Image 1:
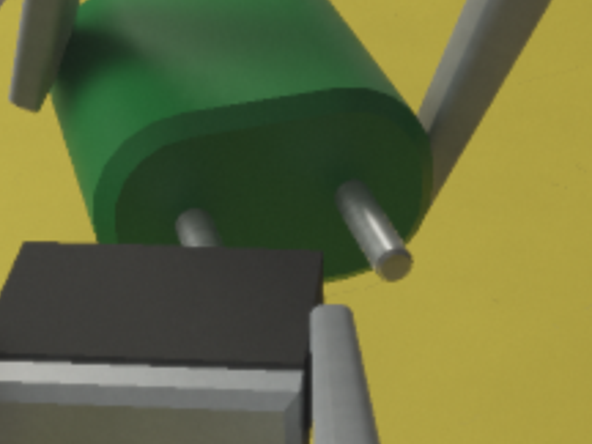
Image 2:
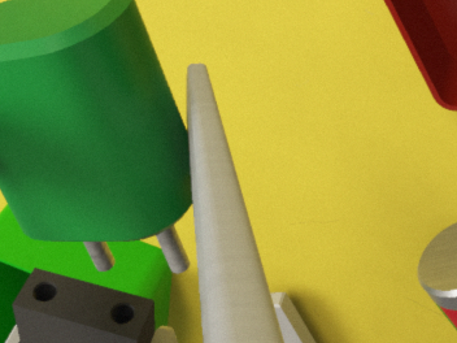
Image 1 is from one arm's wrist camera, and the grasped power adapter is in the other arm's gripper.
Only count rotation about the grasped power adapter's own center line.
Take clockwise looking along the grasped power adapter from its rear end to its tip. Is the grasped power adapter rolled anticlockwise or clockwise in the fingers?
Clockwise
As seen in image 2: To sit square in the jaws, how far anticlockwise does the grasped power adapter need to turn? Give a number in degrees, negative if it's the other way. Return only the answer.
24
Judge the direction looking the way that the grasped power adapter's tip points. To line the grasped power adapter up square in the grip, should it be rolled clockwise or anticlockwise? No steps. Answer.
Anticlockwise
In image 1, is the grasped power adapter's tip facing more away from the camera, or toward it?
Toward
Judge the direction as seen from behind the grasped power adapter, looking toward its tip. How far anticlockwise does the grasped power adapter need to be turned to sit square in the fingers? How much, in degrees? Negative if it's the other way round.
24
